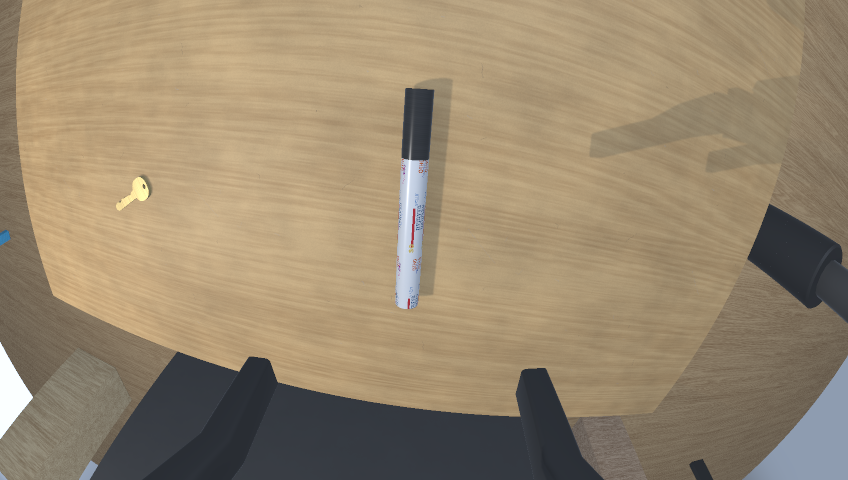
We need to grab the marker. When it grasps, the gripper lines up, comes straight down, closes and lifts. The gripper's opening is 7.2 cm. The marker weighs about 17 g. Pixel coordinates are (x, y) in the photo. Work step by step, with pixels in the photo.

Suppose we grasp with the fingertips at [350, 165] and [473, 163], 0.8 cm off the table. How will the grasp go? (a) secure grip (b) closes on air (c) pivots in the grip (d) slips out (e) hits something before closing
Way in: clear.
The fingers overlap it by 0.8 cm from their tips.
Width at the pads: 1.6 cm
Once gripped, the pads press on it head-on.
Weight: about 17 g
Center of mass: [412, 205], 2.8 cm horizontally from the middle of where it's gripped
The pads can hold that.
Answer: a
